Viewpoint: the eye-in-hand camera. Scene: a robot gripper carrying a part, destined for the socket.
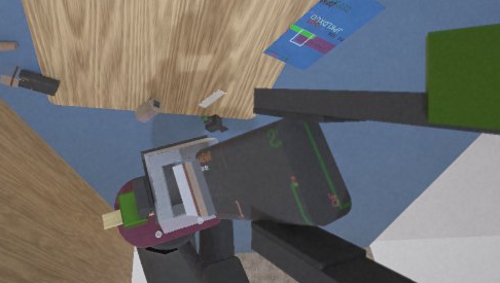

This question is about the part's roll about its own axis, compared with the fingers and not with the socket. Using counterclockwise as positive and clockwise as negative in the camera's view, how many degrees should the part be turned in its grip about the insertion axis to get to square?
-14°

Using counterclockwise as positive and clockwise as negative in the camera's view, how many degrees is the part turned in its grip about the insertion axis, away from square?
+14°

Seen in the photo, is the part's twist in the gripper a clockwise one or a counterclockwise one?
It's a counterclockwise twist.

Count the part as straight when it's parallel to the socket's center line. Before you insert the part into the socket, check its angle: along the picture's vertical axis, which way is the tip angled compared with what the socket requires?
Down

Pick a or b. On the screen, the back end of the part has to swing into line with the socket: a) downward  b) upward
a

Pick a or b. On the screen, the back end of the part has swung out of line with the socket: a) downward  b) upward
b

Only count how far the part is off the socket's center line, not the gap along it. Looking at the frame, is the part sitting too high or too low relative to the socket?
Too high

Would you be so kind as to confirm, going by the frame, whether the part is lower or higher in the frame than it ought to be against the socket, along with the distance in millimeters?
Higher, 2.1 mm

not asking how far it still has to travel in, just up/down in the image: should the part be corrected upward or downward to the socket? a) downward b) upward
a

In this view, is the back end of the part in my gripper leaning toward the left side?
No

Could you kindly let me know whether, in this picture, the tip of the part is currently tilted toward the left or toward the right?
The tip is tilted toward the left.

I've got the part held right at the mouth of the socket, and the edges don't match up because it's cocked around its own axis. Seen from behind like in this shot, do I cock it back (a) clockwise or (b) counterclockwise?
a

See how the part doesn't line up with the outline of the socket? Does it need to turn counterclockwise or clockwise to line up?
clockwise

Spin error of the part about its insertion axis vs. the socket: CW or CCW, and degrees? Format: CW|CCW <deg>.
CCW 2
